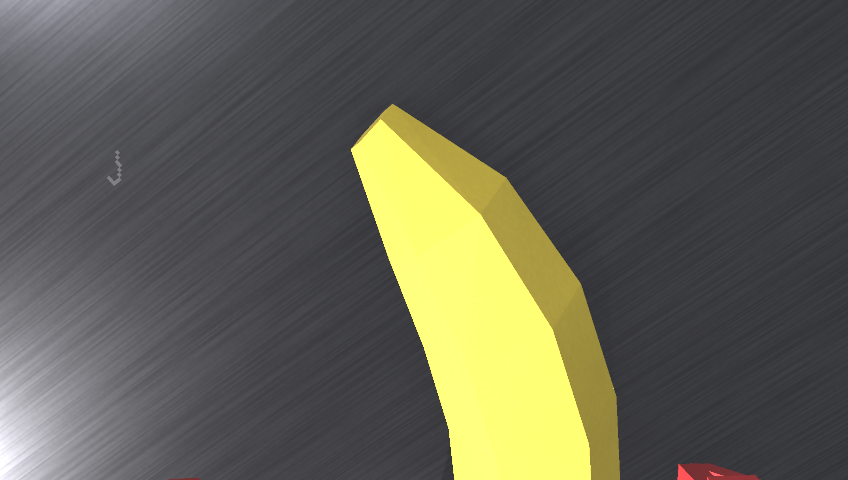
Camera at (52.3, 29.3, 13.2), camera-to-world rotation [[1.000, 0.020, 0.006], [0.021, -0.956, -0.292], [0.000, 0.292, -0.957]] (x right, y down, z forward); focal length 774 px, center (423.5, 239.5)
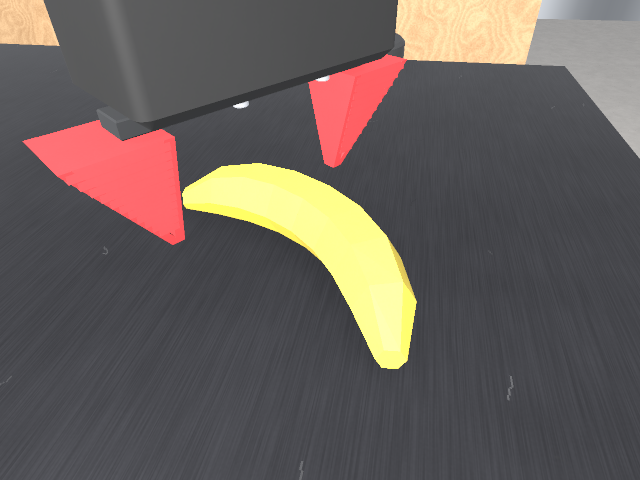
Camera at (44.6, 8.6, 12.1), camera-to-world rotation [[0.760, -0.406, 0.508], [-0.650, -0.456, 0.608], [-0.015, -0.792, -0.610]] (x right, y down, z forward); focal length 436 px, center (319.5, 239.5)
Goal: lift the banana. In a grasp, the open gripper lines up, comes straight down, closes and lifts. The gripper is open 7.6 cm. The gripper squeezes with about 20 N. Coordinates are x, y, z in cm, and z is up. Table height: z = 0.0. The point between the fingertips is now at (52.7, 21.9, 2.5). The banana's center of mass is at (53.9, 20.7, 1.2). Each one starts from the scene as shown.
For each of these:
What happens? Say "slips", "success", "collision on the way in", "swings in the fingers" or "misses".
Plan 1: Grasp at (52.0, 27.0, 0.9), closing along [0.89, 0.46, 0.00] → slips
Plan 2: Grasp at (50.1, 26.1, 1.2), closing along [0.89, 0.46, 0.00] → slips
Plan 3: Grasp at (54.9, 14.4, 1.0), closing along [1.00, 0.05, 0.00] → slips
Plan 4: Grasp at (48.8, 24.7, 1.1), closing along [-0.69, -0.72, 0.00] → misses
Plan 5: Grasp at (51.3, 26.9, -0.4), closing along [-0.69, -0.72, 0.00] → collision on the way in
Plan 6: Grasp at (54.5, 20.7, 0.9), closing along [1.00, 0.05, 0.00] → success
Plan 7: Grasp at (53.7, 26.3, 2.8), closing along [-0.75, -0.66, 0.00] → misses
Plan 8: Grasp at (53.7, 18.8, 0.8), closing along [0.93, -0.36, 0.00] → success
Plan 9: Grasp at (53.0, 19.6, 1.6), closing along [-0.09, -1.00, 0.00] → collision on the way in
